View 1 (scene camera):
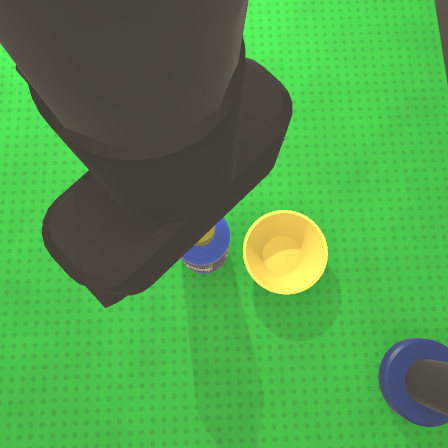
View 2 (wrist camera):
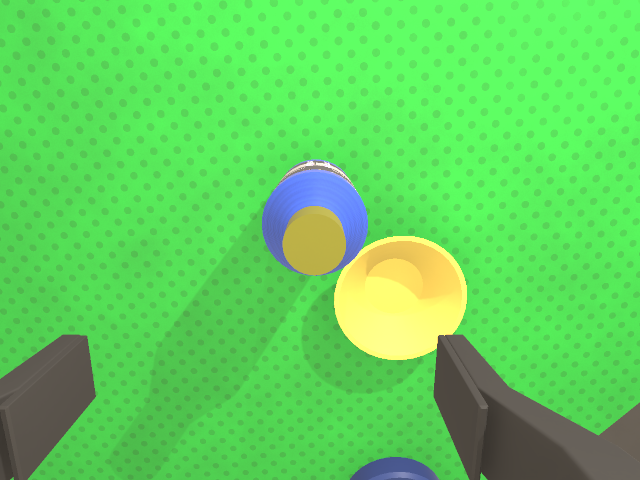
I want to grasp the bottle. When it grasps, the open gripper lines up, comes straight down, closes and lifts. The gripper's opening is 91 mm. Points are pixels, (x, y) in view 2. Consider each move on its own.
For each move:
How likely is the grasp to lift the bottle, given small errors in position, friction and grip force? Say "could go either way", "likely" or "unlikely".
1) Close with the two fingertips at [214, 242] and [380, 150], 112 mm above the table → unlikely
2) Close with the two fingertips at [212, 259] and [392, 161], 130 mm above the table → could go either way
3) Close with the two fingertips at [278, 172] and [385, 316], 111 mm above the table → likely
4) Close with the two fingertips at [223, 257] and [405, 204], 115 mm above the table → likely
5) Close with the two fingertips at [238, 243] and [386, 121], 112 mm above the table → unlikely
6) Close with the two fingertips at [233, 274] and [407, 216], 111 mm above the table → likely
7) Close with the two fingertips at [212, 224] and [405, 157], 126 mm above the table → unlikely
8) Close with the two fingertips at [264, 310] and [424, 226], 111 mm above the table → unlikely
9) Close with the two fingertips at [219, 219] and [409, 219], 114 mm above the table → likely
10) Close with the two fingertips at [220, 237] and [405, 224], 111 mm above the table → likely
